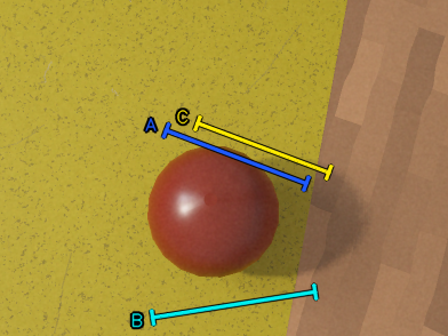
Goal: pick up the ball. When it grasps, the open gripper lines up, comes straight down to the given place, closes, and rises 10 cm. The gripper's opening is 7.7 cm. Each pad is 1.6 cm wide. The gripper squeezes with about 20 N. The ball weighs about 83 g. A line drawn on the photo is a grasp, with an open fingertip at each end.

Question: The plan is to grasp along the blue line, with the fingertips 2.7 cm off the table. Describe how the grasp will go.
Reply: A finger catches its edge, and pushes it aside.
